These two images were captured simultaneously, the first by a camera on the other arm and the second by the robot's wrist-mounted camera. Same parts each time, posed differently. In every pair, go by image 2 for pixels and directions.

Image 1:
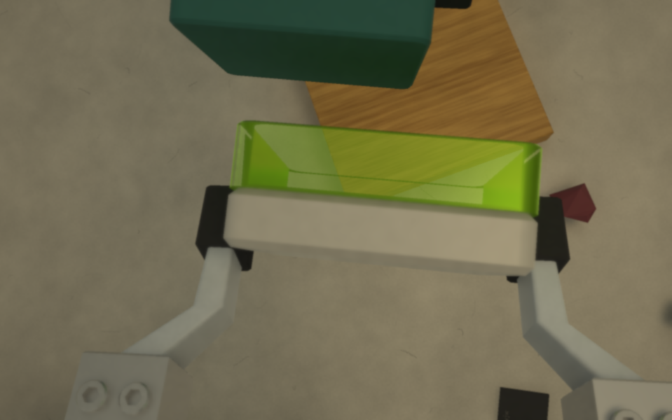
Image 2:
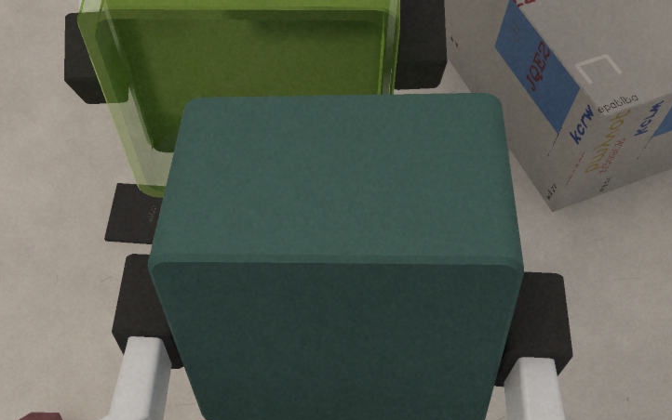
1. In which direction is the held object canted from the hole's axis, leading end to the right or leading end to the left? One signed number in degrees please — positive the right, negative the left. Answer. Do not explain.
1
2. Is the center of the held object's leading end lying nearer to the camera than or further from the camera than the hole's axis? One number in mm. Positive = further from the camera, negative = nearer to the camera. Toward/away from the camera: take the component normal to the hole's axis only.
-4.2
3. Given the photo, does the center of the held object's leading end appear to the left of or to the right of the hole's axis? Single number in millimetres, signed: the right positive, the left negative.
19.7
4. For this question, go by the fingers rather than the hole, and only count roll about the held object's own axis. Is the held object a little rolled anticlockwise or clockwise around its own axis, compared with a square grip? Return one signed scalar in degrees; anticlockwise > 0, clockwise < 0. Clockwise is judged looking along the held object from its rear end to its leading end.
4

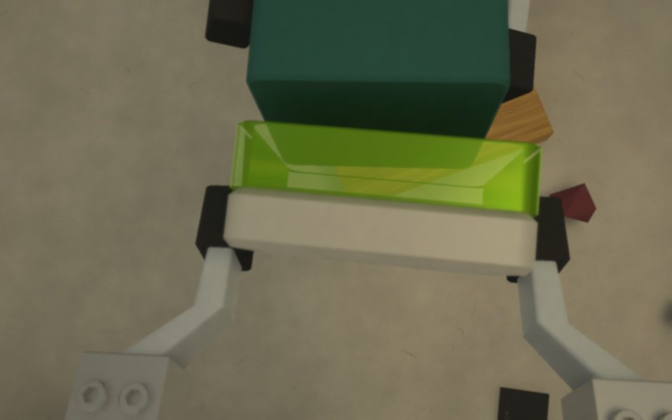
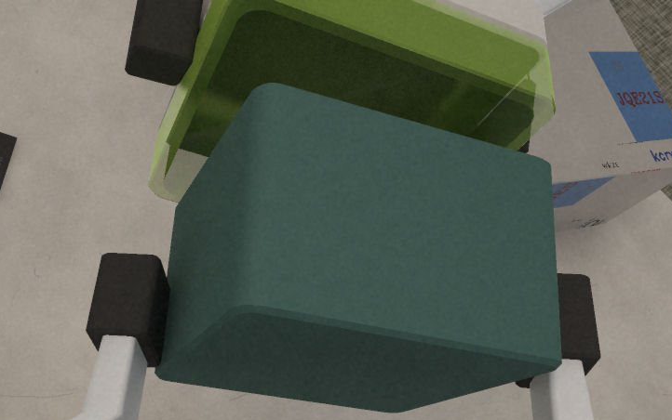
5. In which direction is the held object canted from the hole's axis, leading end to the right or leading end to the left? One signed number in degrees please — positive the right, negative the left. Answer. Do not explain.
0
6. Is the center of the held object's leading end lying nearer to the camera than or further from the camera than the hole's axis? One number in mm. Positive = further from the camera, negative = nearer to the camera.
1.0
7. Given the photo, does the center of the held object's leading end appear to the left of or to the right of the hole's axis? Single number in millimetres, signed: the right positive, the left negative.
2.7
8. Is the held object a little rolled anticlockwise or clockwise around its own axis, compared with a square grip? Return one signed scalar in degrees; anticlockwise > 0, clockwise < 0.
-24

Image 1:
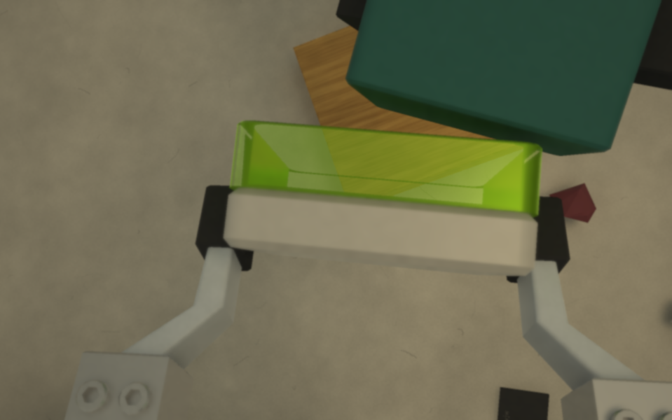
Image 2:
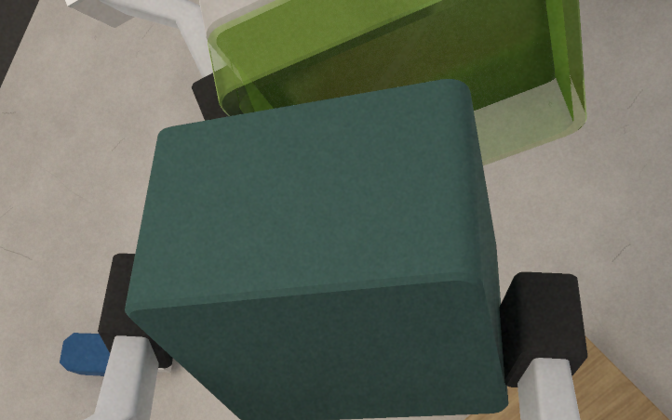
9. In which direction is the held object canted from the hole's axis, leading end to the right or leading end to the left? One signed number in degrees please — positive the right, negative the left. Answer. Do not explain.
13
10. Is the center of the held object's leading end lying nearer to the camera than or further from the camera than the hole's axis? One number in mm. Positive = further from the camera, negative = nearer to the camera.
1.9
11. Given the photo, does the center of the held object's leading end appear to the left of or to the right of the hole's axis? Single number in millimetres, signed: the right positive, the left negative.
-18.2
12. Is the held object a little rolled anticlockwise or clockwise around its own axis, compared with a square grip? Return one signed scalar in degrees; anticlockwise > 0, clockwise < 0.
17

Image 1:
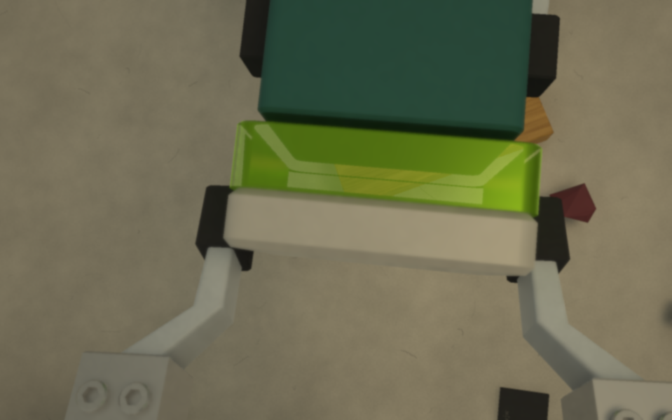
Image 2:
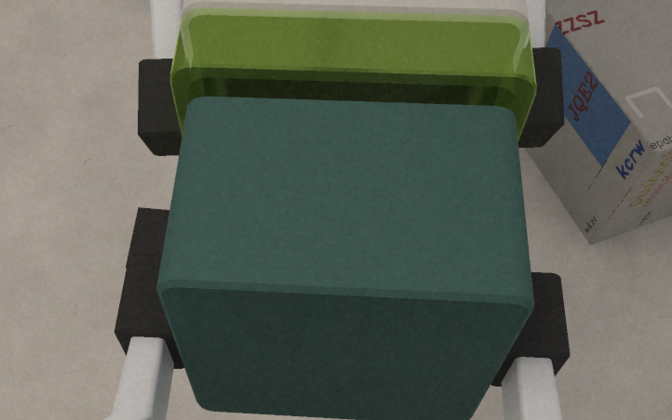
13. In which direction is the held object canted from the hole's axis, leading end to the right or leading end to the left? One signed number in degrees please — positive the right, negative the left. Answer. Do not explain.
0
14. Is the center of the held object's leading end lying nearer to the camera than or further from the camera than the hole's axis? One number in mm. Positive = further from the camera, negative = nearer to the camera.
0.0
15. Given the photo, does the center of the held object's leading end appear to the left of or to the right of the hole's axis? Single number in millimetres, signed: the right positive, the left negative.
0.0
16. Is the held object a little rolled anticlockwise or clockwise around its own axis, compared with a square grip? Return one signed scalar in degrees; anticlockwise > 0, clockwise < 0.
0

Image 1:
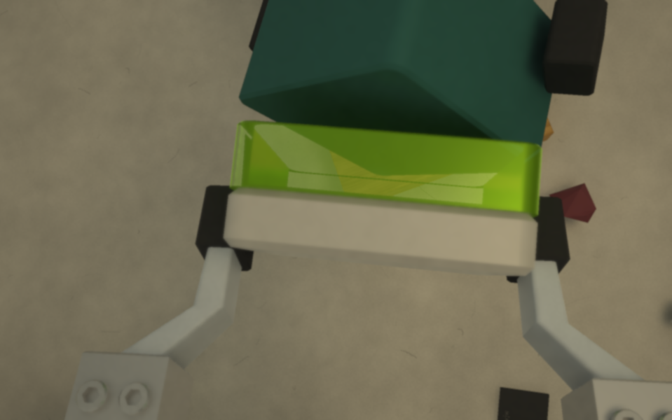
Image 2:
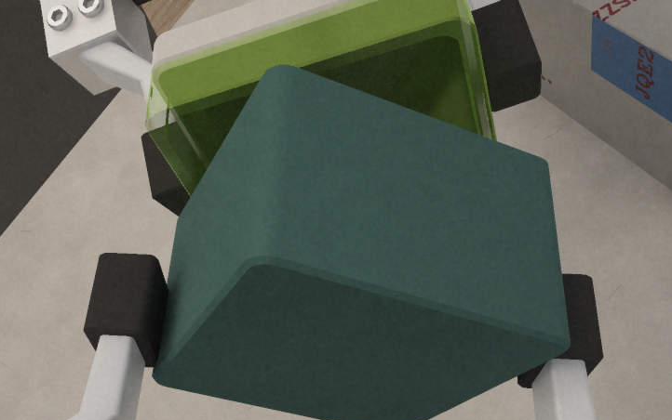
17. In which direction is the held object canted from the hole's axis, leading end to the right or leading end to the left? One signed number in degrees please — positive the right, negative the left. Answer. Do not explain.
7
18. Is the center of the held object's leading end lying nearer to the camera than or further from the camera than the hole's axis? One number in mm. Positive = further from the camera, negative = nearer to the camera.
-2.4
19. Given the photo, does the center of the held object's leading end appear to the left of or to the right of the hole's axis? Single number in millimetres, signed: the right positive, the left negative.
0.4
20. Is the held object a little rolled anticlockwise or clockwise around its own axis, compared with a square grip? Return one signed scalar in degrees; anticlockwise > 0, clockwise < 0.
-25
